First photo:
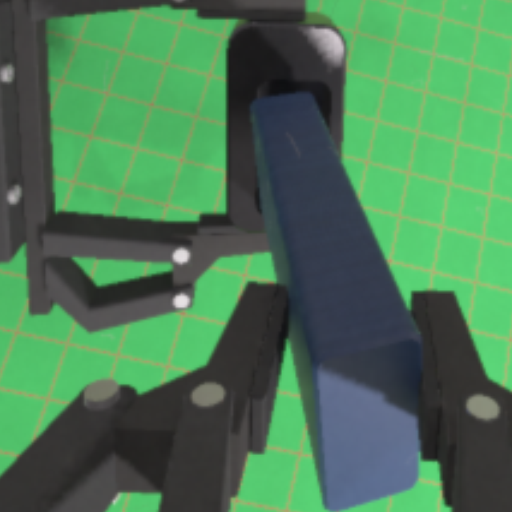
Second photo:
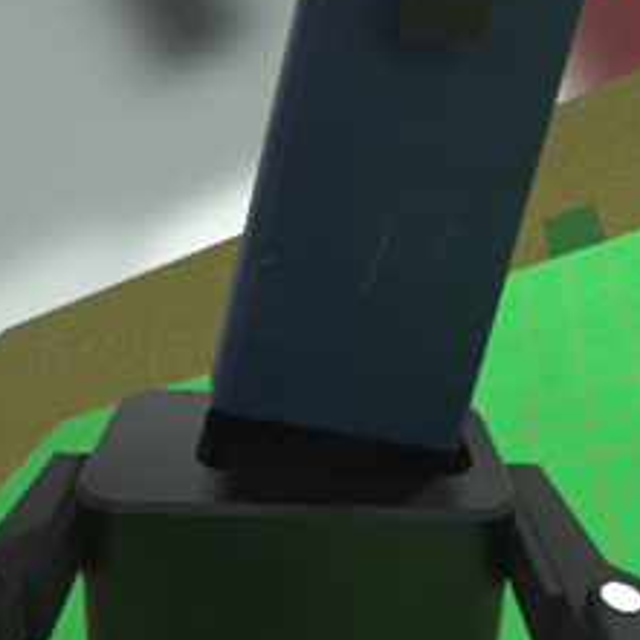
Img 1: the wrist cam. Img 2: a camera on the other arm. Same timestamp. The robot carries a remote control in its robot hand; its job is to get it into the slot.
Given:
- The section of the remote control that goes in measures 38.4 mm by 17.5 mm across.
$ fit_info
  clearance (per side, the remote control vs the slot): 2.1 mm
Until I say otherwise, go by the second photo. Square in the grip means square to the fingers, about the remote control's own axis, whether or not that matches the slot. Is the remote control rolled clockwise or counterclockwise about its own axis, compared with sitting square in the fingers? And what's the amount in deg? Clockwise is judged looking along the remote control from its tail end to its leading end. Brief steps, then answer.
Across its leading end, its midline runs from (214, 391) to (440, 431)
Square in the fingers, that would run from (214, 388) to (442, 435)
So it's rolled about 4° counterclockwise
Answer: counterclockwise, 4°
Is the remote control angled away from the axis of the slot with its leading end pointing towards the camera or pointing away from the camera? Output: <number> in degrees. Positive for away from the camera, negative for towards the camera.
-9
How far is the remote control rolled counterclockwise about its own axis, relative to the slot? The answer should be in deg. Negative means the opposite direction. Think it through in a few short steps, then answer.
Across its leading end, its midline runs from (214, 391) to (440, 431)
Matched to the slot, that would run from (214, 386) to (443, 437)
So it's rolled about 7° counterclockwise
Answer: 7
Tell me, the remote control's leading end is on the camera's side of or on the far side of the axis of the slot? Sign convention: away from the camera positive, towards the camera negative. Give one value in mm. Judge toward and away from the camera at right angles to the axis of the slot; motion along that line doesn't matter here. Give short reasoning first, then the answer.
The second photo: leading end at (330, 411), slot at (333, 434)
The first photo: leading end at (286, 153), slot at (293, 150)
Let g be the gap along the axis, d the offset away from the second photo's camera, and s the offset to the right in the second photo
s ≈ -0.6 mm
In the second photo it looks 3.4 mm out along the axis: 0.86 g + 0.52 d = 3.4
In the first photo it looks -2.0 mm across the axis (right is positive): 0.99 d - 0.16 s = -2.0
Solving: g = 5.2 mm, d = -2.1 mm
Answer: -2.1
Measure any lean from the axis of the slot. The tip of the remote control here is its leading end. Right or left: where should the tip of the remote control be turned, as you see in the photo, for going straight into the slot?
right
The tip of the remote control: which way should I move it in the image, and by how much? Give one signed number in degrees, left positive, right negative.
-12°
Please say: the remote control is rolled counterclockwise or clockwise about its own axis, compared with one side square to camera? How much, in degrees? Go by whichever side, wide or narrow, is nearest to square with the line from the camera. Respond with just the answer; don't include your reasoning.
counterclockwise, 15°
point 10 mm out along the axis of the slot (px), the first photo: (294, 161)
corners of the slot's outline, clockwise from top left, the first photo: (257, 79), (332, 80), (327, 216), (254, 218)
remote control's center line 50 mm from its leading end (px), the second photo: (410, 97)
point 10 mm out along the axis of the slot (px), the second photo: (335, 378)
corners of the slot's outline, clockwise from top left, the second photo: (210, 398), (452, 404), (479, 477), (191, 470)
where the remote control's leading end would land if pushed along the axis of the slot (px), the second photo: (329, 441)
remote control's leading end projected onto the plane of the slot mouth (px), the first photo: (286, 147)
